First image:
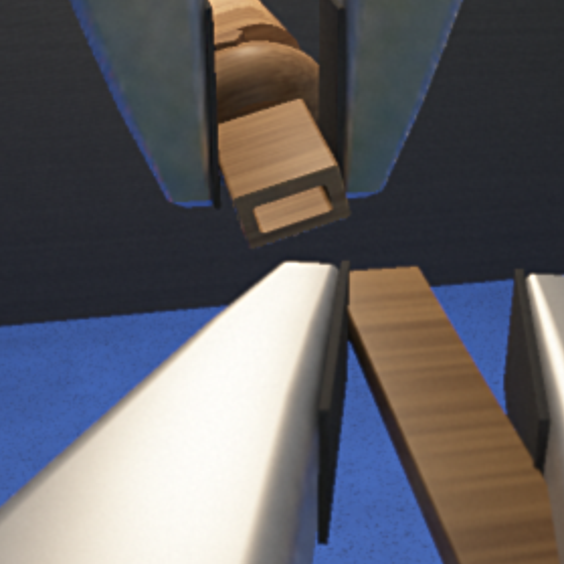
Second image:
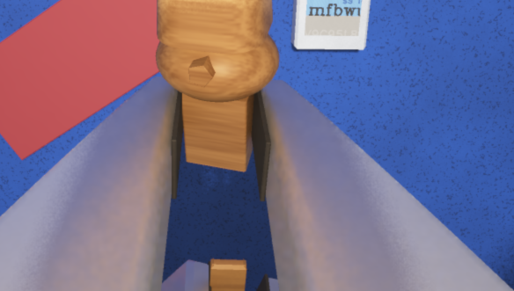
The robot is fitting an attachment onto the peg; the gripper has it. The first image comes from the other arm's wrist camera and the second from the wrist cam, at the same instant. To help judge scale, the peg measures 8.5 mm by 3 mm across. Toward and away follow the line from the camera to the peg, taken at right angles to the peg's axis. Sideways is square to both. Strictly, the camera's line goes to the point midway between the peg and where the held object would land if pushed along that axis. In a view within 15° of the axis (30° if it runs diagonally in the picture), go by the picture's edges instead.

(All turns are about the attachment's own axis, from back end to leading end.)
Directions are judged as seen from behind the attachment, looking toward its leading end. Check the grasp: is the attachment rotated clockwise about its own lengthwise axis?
Yes
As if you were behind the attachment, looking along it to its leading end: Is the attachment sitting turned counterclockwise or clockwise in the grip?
Clockwise
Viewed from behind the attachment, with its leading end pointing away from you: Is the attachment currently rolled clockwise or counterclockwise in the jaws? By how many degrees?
15° clockwise
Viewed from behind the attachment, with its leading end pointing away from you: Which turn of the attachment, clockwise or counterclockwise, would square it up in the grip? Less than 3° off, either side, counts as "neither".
Counterclockwise
